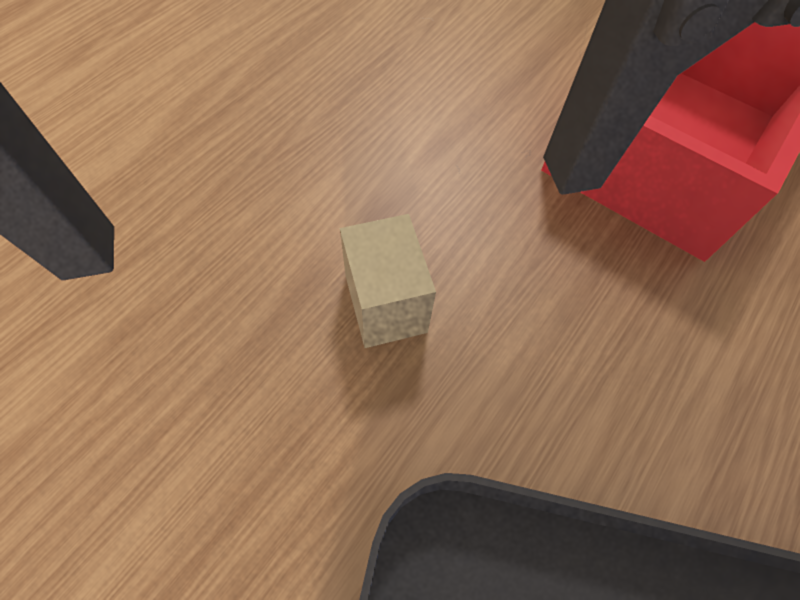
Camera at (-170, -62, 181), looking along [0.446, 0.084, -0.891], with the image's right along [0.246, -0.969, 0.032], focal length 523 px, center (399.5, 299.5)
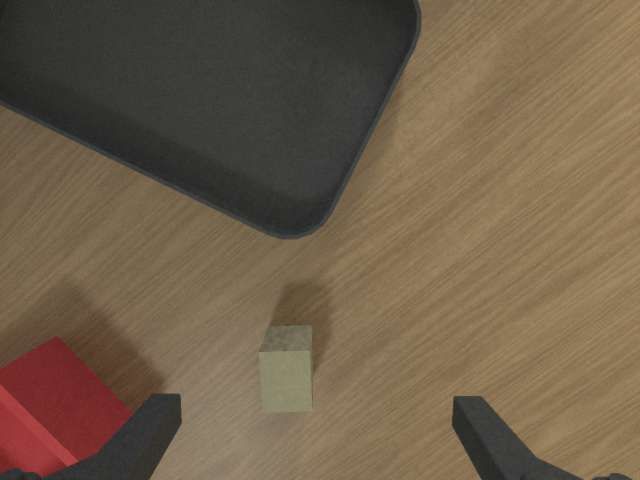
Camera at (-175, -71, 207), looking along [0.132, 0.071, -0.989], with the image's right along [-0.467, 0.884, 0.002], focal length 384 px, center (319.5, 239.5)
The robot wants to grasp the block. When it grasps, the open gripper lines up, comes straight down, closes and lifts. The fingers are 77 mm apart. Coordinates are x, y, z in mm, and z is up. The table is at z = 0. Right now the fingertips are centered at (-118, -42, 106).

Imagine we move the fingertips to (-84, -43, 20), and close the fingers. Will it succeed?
Yes

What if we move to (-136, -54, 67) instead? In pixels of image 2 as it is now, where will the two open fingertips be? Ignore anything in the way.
(207, 295) and (412, 297)

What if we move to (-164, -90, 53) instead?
(166, 183) and (361, 185)

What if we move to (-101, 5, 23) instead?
(307, 380) and (457, 382)

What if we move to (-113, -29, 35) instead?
(254, 340) and (417, 341)

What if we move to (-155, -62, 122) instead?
(144, 279) and (482, 282)

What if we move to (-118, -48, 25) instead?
(229, 307) and (386, 308)

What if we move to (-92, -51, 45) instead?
(184, 368) and (357, 370)
